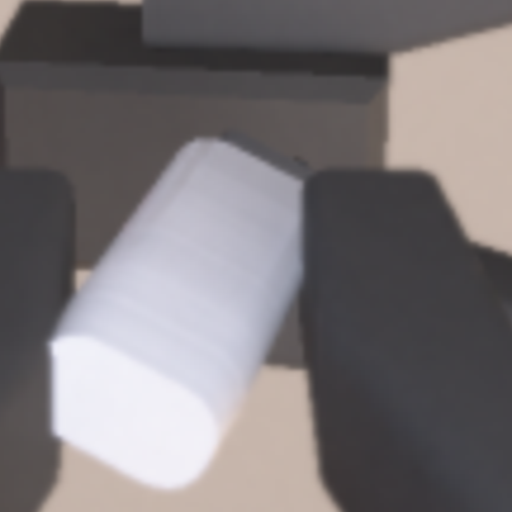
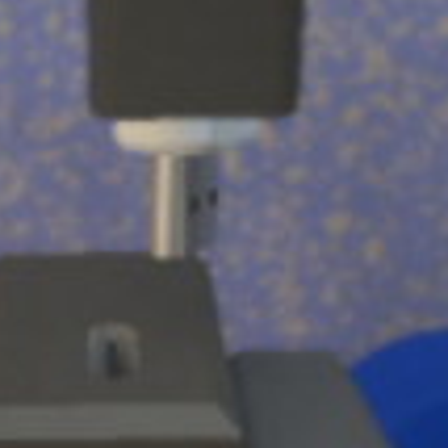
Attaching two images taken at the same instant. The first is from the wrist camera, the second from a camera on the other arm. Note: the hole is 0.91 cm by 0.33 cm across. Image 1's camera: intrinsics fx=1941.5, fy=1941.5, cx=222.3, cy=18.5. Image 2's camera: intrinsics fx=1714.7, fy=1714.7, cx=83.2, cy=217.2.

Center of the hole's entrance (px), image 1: (253, 175)
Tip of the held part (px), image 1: (270, 163)
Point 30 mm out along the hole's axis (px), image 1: (215, 378)
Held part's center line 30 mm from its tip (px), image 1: (151, 361)
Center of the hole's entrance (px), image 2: (112, 350)
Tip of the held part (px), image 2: (184, 250)
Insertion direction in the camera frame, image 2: [0.01, 0.95, 0.32]
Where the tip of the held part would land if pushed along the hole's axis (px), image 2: (182, 360)
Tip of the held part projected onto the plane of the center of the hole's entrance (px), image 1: (277, 121)

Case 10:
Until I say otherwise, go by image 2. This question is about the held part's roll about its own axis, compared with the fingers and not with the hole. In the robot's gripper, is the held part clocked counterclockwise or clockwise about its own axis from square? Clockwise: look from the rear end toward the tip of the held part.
Clockwise

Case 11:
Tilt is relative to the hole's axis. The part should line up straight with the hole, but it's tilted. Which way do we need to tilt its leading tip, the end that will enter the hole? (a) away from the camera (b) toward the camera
a

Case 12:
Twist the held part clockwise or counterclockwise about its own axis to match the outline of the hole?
Counterclockwise

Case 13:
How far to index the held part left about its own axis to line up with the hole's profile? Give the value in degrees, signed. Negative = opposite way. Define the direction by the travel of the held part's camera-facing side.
-24

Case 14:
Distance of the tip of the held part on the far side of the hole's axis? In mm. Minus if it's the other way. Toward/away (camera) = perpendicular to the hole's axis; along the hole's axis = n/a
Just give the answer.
-1.6

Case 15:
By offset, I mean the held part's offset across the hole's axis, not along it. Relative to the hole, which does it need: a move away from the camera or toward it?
away

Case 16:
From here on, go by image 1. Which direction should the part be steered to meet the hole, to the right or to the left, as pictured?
It should be steered to the left.

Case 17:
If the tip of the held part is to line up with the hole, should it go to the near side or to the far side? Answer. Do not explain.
Far side

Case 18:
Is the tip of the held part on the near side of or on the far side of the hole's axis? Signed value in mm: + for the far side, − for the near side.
-4.8
